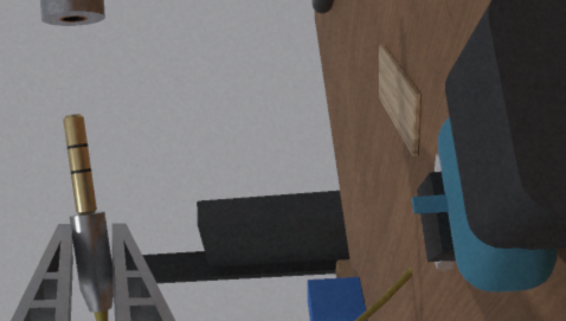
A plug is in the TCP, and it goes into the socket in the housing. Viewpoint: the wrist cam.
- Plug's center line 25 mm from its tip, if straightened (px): (78, 198)
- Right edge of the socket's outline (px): (84, 18)
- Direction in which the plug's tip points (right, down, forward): [-0.14, -0.99, -0.03]
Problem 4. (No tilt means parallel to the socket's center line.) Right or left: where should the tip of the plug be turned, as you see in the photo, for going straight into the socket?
right
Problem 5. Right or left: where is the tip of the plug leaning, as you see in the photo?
left
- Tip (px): (72, 115)
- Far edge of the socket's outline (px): (73, 21)
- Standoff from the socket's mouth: 0.028 m
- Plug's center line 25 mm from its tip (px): (84, 197)
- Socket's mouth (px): (73, 18)
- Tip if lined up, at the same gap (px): (79, 114)
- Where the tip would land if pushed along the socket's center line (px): (66, 19)
